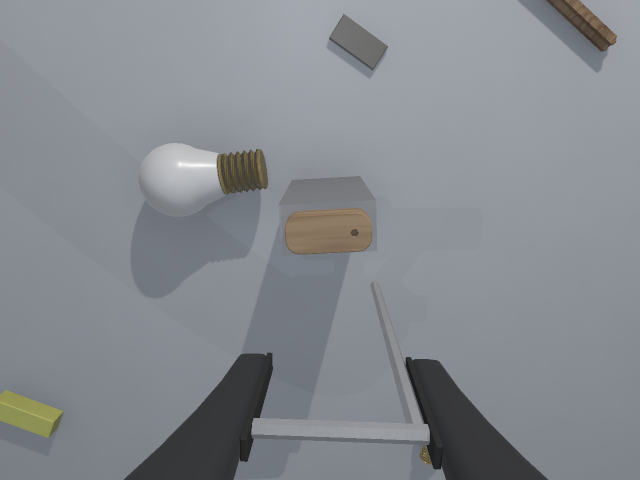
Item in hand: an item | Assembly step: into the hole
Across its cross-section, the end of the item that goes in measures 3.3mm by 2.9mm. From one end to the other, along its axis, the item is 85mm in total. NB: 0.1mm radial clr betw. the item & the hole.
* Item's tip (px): (374, 284)
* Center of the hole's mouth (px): (354, 233)
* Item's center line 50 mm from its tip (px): (393, 348)
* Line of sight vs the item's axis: 19°
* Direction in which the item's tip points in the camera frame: [0.03, -0.21, 0.98]
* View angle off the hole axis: 15°
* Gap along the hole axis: 43 mm
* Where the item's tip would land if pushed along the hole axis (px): (364, 250)

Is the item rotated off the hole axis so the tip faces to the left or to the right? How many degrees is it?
0°

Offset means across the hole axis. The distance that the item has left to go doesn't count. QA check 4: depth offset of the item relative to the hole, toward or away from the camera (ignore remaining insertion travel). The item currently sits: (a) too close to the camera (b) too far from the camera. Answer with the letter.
b

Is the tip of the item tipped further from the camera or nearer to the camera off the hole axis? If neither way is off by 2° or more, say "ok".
Further

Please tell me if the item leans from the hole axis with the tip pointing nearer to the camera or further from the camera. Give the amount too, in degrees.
Further, 4°

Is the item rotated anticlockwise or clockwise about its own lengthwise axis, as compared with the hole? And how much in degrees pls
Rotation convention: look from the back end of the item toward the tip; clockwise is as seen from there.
Unclear from this view: somewhere between 19° clockwise and 14° anticlockwise. A closer look or another angle would help.
